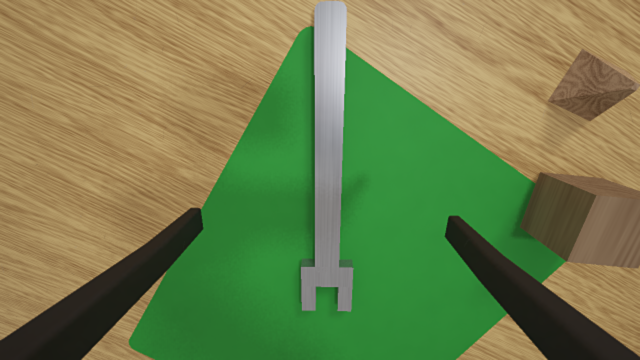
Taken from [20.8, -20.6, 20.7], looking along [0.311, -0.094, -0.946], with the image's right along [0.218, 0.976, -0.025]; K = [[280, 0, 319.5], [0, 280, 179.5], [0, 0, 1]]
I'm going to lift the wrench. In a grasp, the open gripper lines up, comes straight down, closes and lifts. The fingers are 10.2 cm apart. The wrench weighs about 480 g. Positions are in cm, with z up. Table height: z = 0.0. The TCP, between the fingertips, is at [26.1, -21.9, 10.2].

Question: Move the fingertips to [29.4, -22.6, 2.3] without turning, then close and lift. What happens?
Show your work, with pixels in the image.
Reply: Open fingertips: [254, 211] and [395, 215]
Their height above the table: 2.3 cm
Way in: clear.
Between the pads: nothing. They close 1.1 cm short of it.
Answer: The fingers miss it, and close on air.
